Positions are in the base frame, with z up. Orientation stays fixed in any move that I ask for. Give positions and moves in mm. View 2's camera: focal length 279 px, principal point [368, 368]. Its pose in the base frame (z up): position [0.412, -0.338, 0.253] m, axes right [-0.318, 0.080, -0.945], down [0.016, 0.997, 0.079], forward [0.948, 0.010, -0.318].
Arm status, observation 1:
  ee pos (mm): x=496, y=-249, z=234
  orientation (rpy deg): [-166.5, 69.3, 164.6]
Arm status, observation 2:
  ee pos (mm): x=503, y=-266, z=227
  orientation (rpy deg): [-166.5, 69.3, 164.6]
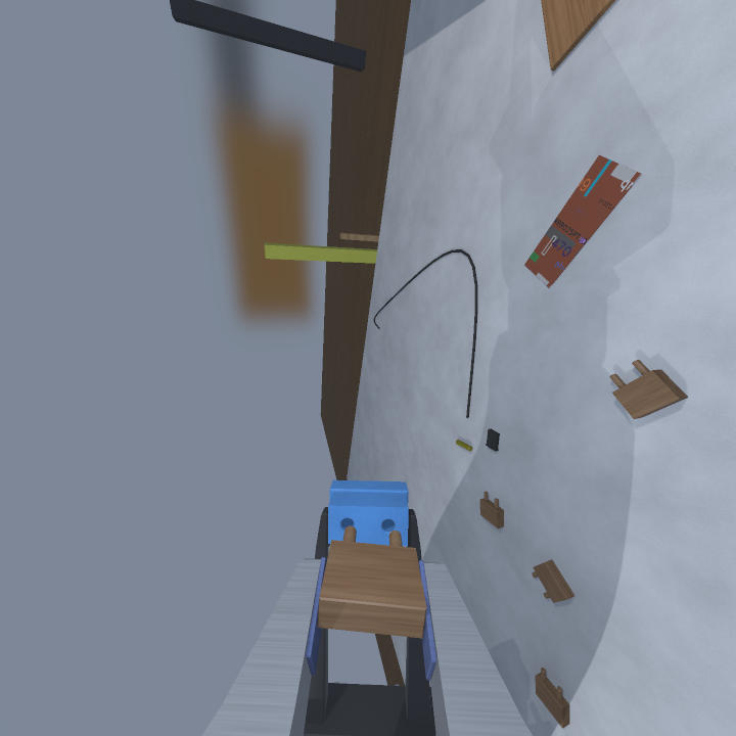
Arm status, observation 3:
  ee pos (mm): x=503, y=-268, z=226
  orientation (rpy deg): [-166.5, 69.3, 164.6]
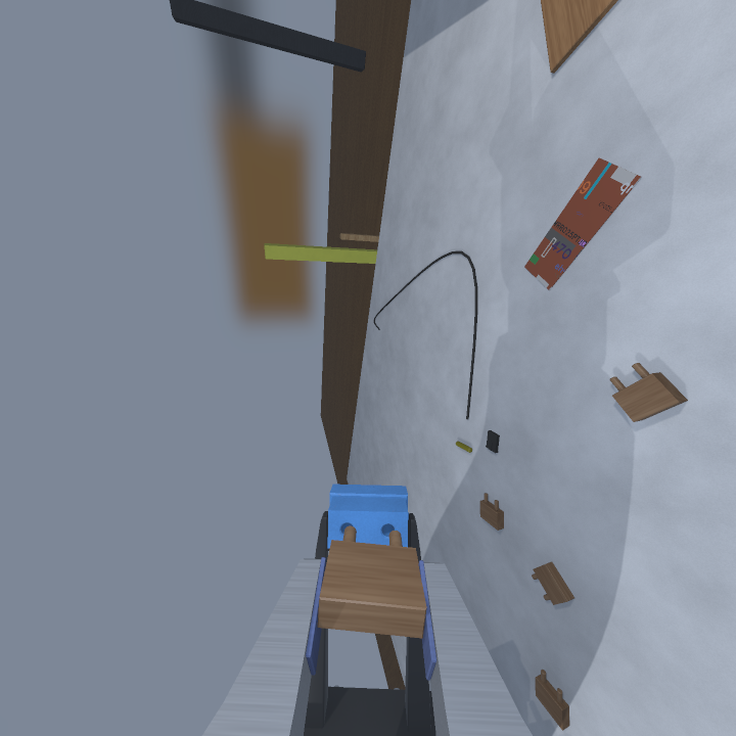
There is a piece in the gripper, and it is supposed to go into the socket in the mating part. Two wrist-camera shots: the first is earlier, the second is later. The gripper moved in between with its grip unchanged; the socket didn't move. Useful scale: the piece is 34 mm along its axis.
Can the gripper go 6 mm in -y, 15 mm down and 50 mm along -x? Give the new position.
x=453, y=-274, z=211

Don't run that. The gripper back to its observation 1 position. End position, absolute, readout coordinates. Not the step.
x=496, y=-249, z=234
